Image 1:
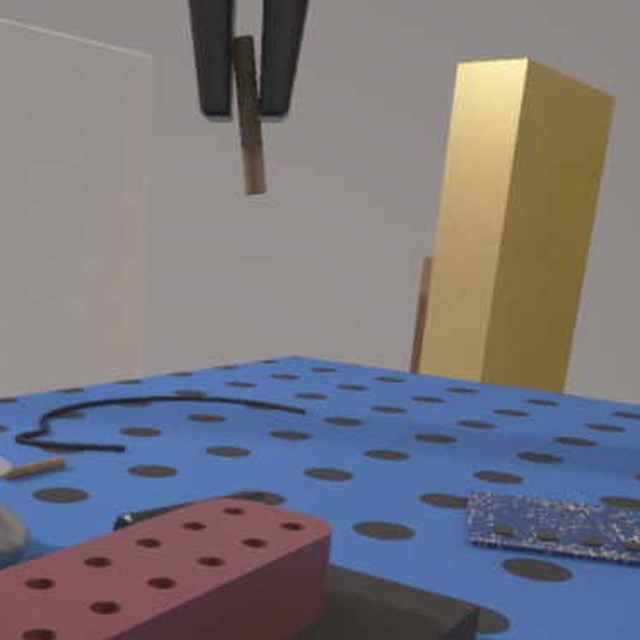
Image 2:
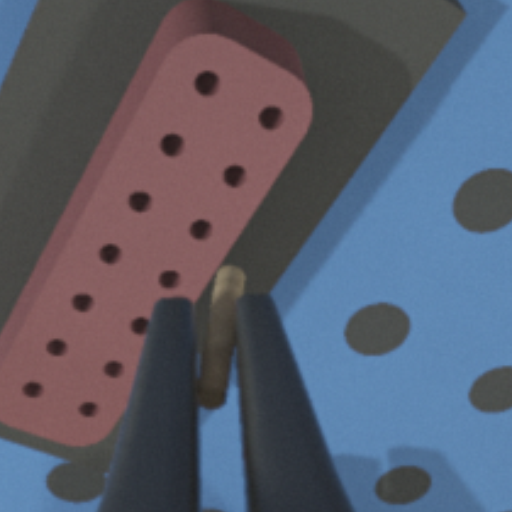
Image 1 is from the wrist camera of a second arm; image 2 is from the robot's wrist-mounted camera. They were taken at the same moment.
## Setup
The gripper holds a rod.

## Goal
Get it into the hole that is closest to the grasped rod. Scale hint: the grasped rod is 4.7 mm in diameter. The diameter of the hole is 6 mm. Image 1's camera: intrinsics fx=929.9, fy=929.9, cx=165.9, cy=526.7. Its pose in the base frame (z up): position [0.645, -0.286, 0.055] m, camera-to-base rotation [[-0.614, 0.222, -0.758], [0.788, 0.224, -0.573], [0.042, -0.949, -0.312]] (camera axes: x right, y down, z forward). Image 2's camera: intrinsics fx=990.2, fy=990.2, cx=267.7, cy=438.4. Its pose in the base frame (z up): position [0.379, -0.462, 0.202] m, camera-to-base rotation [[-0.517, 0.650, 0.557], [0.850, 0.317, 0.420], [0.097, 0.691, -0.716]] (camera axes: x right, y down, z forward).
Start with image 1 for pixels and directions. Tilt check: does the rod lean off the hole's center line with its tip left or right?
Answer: right
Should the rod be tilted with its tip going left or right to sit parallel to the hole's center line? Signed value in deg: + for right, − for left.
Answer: -9
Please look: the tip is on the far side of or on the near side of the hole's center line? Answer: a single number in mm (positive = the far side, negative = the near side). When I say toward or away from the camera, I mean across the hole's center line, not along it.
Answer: -0.4
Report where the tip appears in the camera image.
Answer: (256, 194)
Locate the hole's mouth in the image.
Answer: (234, 511)
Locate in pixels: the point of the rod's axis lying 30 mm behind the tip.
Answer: (243, 46)
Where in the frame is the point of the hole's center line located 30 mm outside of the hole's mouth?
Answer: (242, 391)
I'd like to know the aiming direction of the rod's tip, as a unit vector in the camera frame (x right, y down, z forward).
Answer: [0.12, 0.95, 0.29]
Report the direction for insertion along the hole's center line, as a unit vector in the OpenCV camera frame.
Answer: [-0.04, 0.95, 0.31]
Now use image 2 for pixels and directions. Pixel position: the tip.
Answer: (230, 276)
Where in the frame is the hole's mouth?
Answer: (207, 83)
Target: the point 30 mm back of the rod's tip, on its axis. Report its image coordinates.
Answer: (211, 392)
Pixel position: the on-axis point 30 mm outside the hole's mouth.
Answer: (215, 148)
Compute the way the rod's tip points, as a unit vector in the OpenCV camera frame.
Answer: [0.07, -0.69, 0.72]
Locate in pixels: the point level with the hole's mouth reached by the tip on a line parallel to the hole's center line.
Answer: (207, 85)
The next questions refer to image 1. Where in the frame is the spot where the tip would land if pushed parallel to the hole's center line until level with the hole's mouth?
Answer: (234, 511)
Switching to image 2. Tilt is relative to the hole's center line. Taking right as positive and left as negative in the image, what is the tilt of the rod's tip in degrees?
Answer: 9°
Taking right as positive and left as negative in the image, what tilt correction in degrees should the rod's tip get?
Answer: -9°
